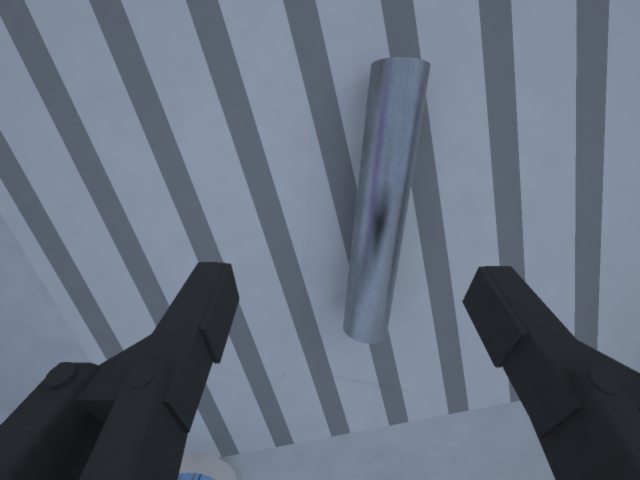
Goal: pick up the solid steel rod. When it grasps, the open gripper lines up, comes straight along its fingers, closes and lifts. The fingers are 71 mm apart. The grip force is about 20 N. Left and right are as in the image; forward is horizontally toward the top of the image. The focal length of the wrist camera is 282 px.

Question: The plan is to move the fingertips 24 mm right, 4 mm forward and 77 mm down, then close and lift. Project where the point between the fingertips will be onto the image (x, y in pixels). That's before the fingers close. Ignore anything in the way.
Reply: (381, 215)

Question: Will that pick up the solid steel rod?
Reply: Yes.

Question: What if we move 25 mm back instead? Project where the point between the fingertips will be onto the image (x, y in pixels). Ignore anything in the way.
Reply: (350, 350)

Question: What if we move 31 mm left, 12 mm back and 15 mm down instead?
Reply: (263, 293)

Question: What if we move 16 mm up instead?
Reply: (359, 311)

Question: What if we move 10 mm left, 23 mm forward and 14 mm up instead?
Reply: (321, 218)
